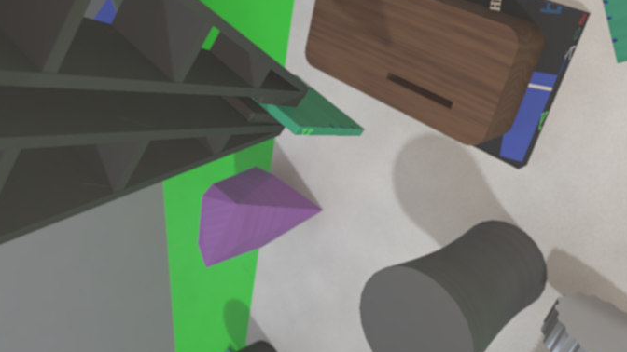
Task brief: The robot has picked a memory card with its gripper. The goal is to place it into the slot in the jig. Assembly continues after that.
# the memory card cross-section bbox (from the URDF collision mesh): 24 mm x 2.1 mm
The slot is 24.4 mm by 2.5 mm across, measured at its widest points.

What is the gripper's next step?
Tilt the memory card's rear end 8° toward the bottom of the picture and 16° away from the viewer, pivoting on its leading end. Twist it 12° anticlockwise, as seen from its rear end. Shift the memory card 1 mm toward the bottom of the picture and 1 mm toward the viewer. Then slide it straight in.
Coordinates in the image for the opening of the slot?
[418, 89]
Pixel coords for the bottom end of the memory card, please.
[328, 104]
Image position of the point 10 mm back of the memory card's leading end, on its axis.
[308, 102]
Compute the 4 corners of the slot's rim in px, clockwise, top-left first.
[388, 71], [453, 101], [450, 109], [386, 78]
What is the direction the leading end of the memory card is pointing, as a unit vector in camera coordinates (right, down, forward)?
[0.47, 0.00, 0.88]
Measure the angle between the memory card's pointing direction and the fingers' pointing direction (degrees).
0
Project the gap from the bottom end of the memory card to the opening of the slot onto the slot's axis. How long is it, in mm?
39 mm
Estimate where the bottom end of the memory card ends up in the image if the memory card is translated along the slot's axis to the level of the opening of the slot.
[414, 87]
